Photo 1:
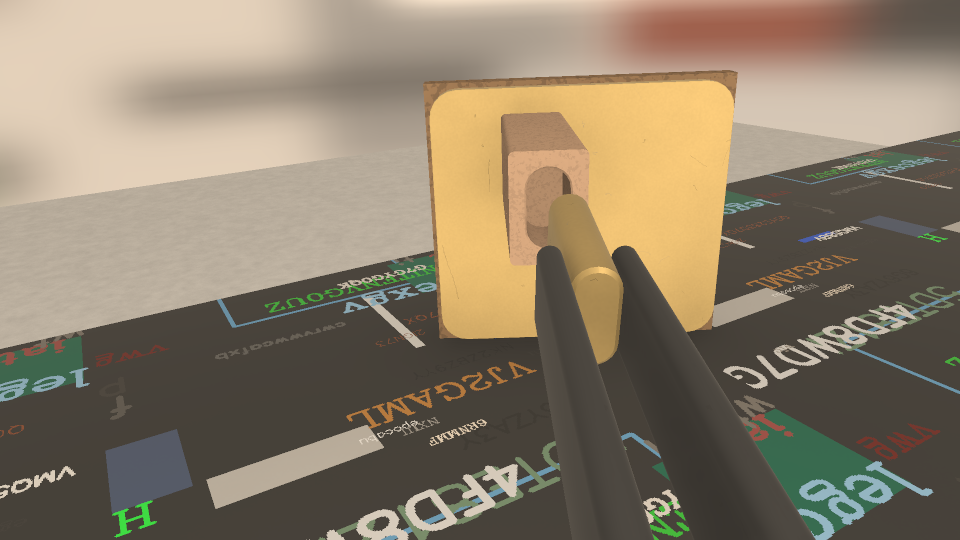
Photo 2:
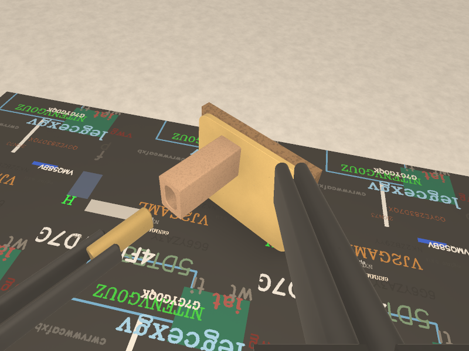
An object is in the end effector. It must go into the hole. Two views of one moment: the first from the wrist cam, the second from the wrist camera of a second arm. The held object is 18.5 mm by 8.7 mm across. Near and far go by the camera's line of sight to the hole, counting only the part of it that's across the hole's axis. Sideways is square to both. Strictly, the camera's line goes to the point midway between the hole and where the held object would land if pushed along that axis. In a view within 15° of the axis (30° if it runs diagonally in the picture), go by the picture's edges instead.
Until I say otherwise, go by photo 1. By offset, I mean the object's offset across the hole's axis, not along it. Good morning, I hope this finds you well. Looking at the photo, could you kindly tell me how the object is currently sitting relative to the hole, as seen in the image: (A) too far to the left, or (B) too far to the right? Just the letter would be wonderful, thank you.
B
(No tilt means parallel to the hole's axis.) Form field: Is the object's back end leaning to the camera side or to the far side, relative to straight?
The back end leans 2° to the far side.
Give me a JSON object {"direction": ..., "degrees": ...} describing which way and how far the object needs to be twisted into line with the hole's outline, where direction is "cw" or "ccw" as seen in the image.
{"direction": "ccw", "degrees": 2}
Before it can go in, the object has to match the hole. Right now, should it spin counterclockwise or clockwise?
counterclockwise
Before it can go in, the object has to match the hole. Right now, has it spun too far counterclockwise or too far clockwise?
clockwise
